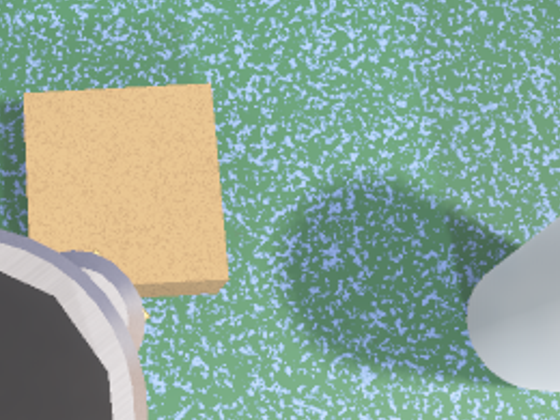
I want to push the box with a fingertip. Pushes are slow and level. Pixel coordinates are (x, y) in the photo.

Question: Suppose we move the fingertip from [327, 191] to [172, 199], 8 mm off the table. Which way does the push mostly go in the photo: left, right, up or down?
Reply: left

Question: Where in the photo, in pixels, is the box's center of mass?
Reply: [121, 195]

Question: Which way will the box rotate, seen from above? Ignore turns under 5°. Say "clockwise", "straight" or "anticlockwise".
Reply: straight
